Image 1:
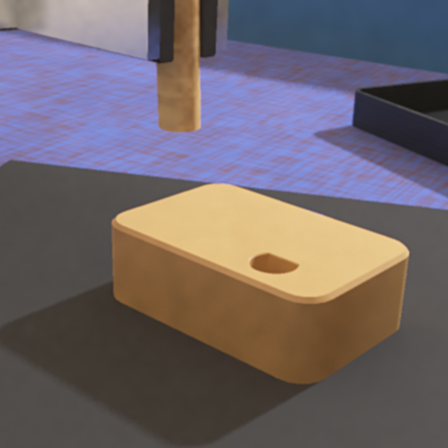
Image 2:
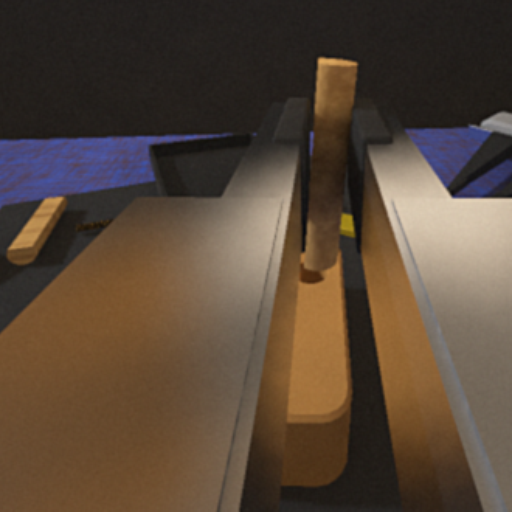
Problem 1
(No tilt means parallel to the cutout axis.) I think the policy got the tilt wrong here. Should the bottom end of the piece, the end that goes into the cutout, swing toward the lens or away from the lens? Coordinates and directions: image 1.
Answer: toward
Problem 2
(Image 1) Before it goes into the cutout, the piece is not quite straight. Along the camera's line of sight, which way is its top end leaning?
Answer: Toward the camera
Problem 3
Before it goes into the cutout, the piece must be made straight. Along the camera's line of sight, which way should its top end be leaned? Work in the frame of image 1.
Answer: Away from the camera
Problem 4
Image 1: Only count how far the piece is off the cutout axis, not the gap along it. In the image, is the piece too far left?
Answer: Yes
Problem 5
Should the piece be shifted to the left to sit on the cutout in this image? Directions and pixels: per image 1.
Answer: No
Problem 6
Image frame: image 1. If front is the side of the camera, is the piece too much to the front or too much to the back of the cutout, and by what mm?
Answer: Too much to the back, 23.1 mm.
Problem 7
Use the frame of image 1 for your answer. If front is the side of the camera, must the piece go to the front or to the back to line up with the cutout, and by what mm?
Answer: To the front, 23.1 mm.
